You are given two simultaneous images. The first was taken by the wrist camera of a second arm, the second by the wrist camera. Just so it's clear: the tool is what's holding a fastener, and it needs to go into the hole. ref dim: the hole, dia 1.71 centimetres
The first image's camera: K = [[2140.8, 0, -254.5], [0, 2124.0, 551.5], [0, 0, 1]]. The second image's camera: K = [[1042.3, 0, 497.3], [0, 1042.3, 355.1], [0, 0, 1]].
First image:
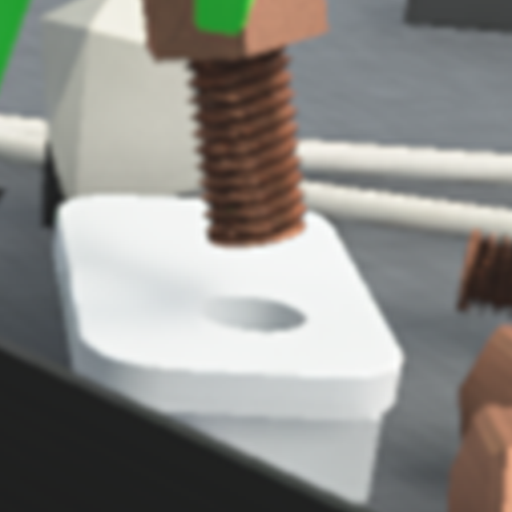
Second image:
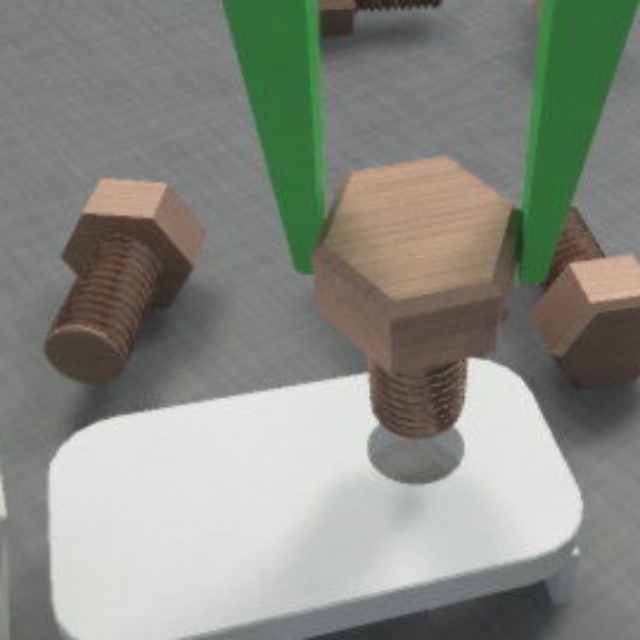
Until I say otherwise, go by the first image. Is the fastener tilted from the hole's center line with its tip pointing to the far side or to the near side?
Near side
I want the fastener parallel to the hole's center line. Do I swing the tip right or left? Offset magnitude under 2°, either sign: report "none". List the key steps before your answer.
Tip at [256, 236]
20 mm back along its center line: [242, 108]
If it were straight, that would be at [275, 108]
The difference has a component of 32.5 px left
At about 6.82 px/mm, that's 32.5 / 6.82 = 4.8 mm
Its tail end leans asin(4.8 / 20) = 14° that way, so its tip points right
So: Left
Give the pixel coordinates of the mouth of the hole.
[252, 313]
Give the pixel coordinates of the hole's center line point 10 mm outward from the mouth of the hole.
[261, 253]
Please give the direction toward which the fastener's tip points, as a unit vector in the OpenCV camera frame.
[0.19, 0.92, 0.35]
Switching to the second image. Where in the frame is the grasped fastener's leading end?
[417, 400]
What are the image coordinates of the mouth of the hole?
[416, 447]
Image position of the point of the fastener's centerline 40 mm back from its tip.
[419, 248]
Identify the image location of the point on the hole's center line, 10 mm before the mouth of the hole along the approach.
[417, 407]
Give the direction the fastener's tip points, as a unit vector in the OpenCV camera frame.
[-0.07, 0.54, 0.84]
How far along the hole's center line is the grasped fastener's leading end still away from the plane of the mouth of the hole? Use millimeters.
12.6 mm
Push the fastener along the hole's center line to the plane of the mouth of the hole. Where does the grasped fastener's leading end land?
[416, 451]
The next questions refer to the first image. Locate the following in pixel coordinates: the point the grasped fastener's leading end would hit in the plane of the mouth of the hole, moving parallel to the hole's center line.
[245, 312]
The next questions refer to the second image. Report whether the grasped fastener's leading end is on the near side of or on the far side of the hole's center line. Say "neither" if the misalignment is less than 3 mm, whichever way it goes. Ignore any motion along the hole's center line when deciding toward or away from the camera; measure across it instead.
neither
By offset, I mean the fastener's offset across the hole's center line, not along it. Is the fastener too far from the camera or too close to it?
Too close to the camera, by 1.0 mm.
